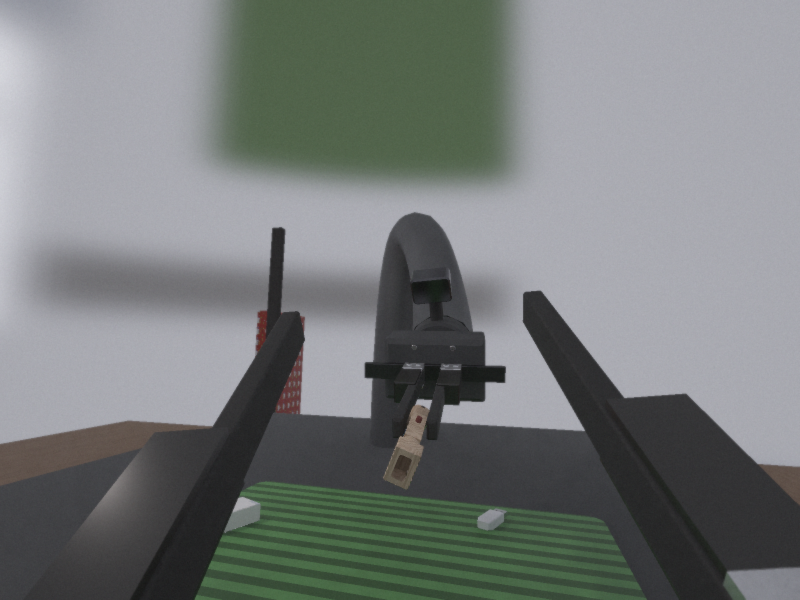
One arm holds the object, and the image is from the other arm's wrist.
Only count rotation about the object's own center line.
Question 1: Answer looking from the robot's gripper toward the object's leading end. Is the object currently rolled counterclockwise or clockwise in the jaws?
Counterclockwise
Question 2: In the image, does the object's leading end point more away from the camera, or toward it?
Toward
